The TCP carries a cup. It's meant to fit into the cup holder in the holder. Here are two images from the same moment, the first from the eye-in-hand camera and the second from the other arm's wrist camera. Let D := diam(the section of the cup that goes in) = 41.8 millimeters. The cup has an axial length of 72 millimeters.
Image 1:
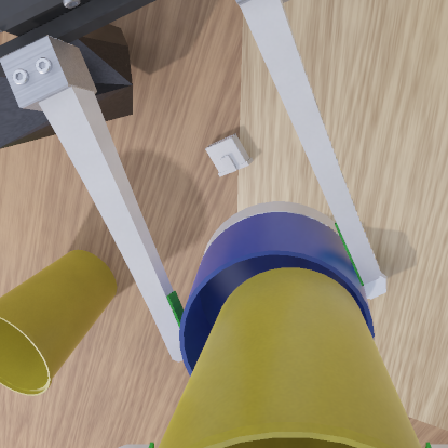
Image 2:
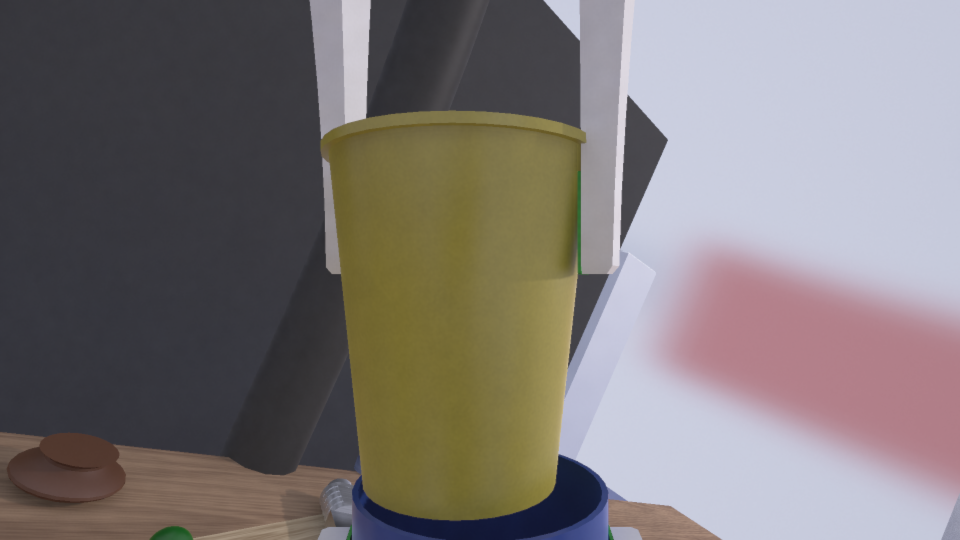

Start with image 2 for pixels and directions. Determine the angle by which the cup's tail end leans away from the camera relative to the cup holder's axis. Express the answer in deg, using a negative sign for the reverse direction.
0
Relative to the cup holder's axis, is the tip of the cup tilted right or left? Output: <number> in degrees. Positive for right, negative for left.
0
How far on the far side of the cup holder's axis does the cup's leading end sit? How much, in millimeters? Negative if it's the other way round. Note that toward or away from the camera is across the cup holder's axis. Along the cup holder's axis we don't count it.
-0.5
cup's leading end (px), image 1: (290, 336)
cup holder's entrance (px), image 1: (276, 340)
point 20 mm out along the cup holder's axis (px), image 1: (274, 386)
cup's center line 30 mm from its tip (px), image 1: (290, 409)
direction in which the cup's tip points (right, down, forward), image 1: [-0.01, -0.26, 0.97]
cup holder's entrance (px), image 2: (480, 482)
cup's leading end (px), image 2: (459, 476)
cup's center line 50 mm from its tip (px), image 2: (460, 250)
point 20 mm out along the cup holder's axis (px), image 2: (480, 391)
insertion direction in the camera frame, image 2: [0.00, 1.00, -0.01]
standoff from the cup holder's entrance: 1.4 mm
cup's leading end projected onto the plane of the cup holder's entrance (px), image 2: (459, 483)
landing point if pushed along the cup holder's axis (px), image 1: (290, 333)
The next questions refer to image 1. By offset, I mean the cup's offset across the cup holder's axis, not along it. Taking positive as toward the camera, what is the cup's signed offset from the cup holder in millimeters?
+2.5 mm
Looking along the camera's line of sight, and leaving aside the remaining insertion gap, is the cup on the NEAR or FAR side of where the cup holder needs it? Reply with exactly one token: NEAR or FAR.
NEAR
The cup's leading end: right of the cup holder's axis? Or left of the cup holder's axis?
right
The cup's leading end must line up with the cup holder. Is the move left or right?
left
